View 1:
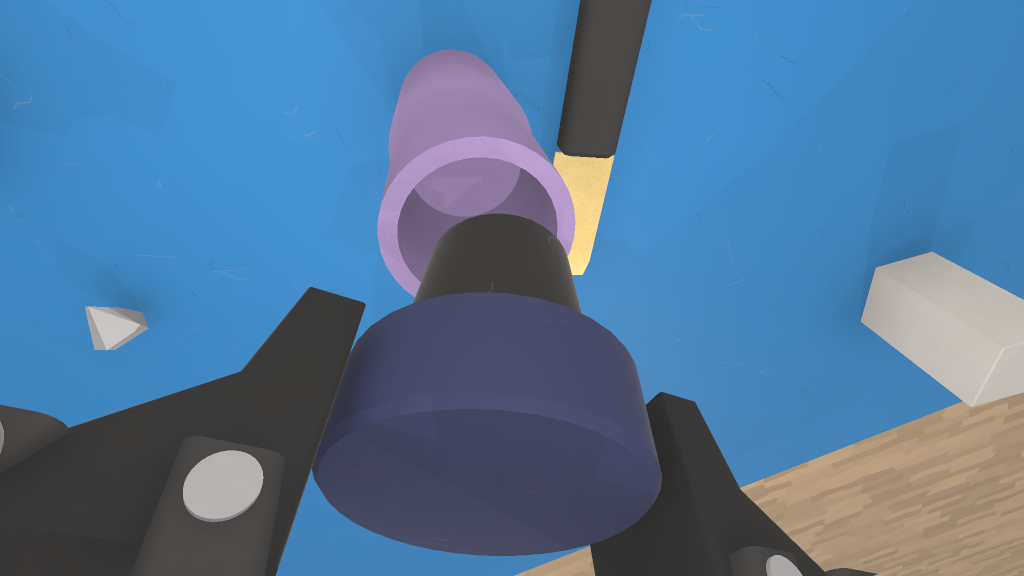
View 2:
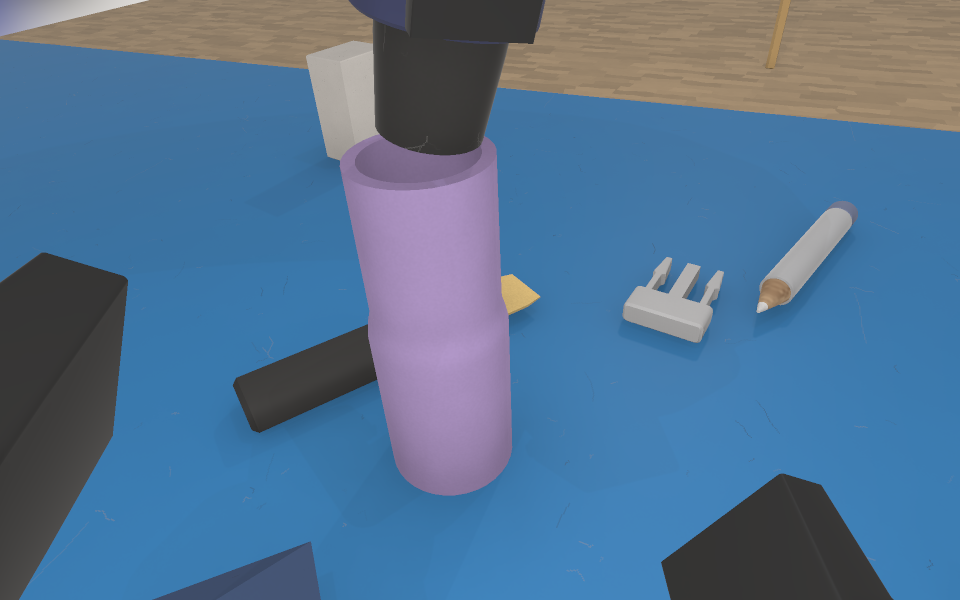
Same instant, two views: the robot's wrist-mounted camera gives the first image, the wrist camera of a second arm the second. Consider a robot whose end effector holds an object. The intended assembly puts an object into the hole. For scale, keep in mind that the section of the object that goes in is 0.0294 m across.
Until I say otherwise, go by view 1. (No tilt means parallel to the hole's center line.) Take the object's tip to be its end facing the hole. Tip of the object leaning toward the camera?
Yes

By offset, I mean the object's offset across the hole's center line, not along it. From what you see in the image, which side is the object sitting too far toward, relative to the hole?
The right

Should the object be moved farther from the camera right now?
No

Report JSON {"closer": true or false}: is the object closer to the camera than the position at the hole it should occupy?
{"closer": false}

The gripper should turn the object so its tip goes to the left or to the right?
So the tip goes to the left.

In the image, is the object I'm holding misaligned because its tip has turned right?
Yes

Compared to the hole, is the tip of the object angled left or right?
Right.
